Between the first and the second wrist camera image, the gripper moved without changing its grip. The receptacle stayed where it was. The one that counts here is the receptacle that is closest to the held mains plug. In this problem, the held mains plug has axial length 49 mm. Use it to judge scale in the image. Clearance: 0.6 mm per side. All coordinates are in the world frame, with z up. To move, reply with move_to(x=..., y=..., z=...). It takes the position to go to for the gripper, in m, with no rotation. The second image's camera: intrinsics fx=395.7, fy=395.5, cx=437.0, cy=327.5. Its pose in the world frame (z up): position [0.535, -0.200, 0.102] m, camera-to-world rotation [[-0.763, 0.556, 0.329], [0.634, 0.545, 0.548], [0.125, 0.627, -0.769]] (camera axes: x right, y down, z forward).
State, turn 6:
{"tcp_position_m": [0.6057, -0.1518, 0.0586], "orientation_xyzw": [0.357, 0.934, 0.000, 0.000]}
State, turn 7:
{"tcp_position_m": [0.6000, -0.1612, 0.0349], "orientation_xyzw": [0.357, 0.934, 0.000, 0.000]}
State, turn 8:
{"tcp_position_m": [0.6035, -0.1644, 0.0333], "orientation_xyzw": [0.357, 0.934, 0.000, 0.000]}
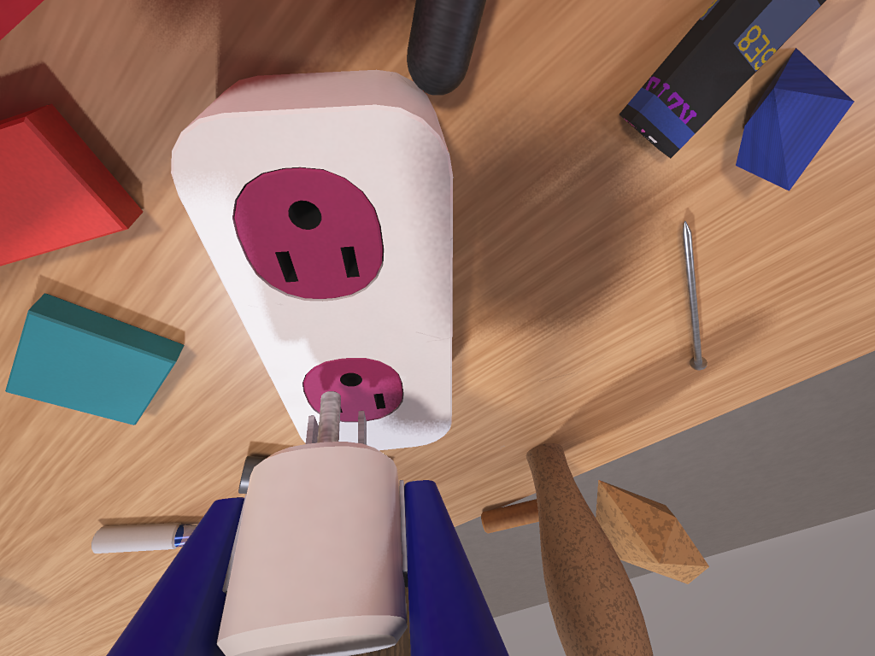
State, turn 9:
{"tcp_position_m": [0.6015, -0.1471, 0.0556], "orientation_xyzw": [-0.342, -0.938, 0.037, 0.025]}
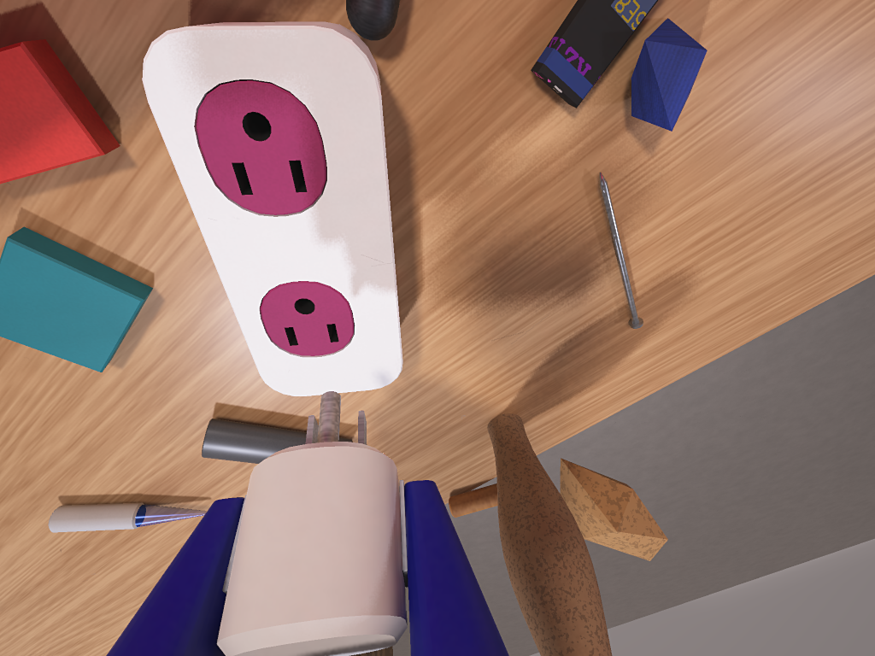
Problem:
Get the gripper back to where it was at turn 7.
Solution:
move_to(x=0.6000, y=-0.1612, z=0.0349)
